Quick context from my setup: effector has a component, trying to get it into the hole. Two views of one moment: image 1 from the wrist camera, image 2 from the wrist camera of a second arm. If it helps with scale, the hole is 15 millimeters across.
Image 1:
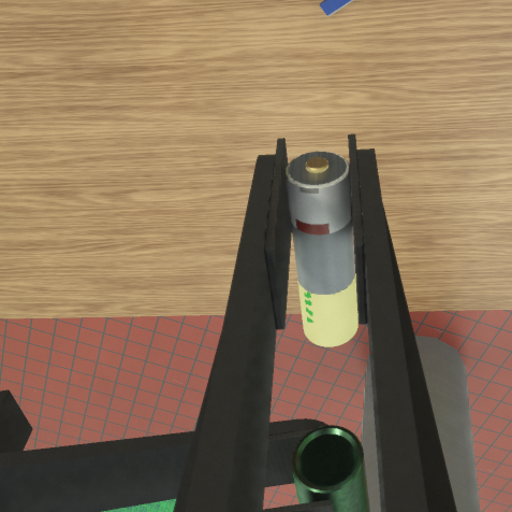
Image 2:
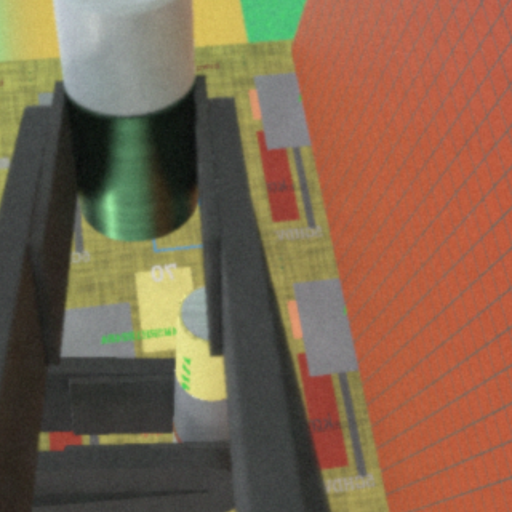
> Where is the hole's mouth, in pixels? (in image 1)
(327,456)
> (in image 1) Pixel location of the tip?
(330,325)
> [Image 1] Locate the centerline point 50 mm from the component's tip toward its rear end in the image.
(317,167)
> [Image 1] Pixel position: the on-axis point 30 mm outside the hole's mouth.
(315,378)
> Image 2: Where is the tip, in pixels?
(214,312)
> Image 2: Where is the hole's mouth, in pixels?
(139,200)
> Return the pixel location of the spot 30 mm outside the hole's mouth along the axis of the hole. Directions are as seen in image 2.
(148,318)
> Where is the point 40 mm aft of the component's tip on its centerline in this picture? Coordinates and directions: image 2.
(206,428)
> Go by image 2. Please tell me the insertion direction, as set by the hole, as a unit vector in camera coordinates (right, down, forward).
[-0.02, -0.81, -0.58]
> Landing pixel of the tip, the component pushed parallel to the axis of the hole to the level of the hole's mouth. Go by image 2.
(212,178)
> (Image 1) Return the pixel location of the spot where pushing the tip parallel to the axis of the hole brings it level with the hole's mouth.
(342,414)
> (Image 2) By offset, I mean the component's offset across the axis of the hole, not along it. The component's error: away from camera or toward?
Away from the camera.
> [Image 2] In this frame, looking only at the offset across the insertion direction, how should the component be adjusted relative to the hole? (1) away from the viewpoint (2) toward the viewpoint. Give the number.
2
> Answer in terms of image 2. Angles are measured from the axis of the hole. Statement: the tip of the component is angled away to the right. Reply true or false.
true
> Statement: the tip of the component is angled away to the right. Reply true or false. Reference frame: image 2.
true
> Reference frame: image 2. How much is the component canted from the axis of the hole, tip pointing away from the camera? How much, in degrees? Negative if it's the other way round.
-2
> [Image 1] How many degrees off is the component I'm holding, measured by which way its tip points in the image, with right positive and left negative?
-2°
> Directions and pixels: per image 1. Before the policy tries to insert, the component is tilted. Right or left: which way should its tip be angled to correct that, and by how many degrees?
Right, 2 degrees
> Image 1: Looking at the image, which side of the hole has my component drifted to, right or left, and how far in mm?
Right, 5.9 mm
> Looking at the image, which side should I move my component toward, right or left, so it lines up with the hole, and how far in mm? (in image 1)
Left, 5.9 mm
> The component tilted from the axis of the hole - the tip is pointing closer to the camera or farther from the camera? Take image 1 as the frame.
Farther
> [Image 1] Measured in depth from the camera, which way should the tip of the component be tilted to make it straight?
Toward the camera
